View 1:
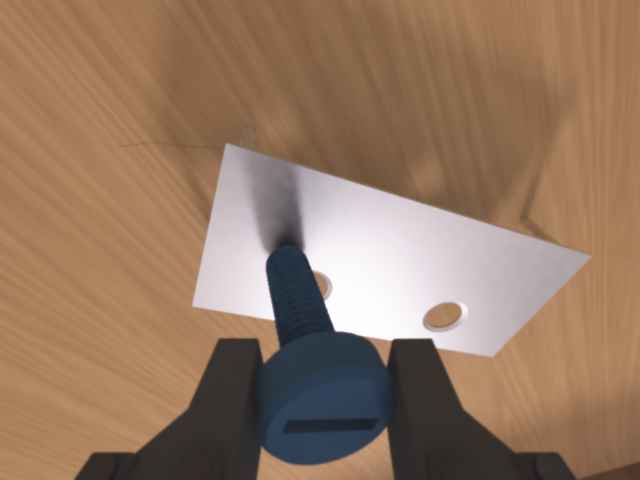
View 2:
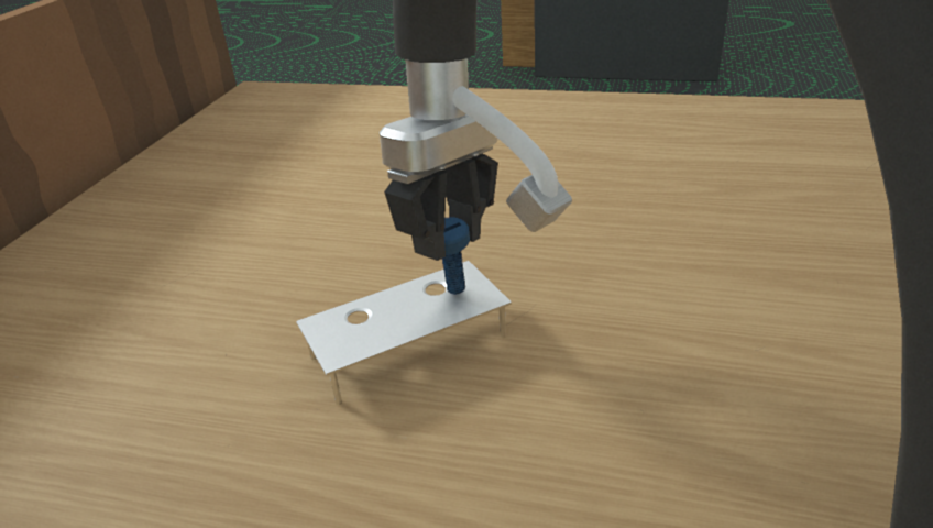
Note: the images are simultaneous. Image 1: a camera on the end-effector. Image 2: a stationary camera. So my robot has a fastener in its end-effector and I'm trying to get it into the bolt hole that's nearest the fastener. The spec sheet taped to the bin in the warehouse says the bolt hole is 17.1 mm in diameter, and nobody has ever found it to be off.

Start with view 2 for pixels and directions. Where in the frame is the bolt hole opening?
(435, 288)
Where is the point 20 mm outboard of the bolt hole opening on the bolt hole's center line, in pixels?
(433, 267)
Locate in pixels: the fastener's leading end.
(456, 287)
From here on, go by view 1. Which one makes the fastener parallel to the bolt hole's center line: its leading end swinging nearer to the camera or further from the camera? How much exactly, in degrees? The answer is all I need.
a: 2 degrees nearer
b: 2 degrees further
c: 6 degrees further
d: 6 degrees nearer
d
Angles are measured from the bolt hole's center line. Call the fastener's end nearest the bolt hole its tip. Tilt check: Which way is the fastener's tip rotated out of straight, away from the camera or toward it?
The tip is rotated 6° away from the camera.
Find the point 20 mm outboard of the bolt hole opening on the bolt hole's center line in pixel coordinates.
(310, 328)
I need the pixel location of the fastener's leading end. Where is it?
(286, 263)
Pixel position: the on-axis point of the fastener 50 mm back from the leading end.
(318, 375)
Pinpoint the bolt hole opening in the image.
(306, 289)
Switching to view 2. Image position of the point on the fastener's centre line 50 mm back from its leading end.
(449, 241)
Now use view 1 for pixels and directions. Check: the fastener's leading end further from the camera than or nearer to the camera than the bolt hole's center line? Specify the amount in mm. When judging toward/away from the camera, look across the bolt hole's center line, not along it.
nearer, 16.4 mm
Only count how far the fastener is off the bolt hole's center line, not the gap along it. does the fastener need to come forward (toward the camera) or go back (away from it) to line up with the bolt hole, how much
back, 16.4 mm
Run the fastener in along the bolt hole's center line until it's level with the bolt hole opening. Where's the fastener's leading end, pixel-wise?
(286, 258)
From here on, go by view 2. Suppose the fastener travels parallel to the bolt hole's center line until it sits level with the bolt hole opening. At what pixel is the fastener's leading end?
(456, 291)
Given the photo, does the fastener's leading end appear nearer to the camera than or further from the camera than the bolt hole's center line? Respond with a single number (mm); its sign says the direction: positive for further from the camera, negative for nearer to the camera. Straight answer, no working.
-6.9
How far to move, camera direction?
6.9 mm away from the camera.
